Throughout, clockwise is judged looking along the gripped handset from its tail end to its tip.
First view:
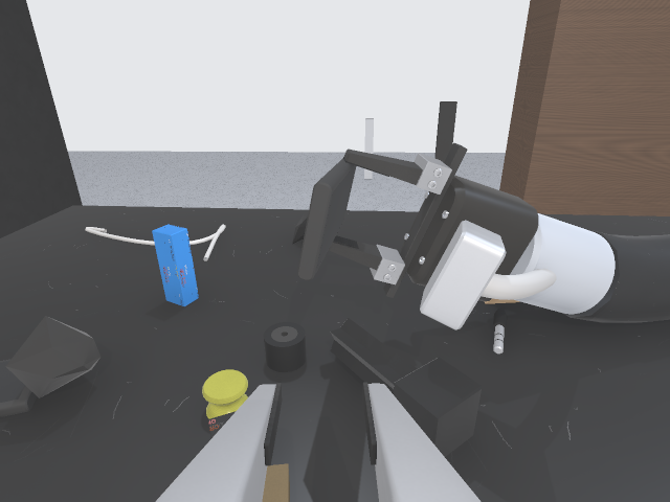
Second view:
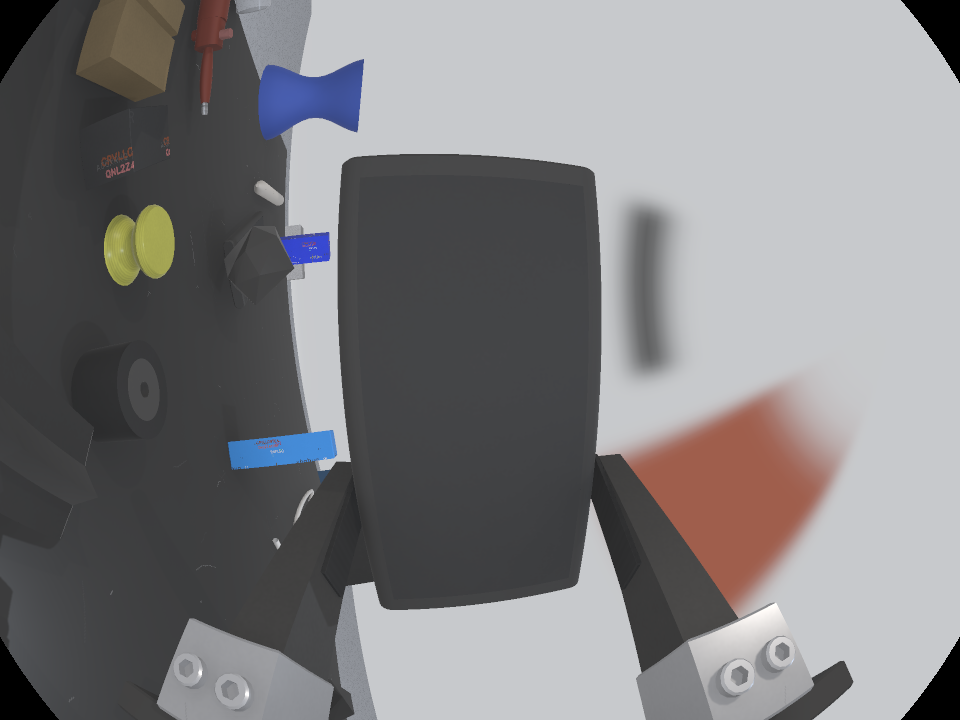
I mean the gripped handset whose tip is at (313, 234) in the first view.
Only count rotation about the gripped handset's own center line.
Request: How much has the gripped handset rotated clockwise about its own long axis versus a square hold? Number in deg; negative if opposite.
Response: 8.5
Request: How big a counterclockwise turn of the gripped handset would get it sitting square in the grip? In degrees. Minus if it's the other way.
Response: 8.5
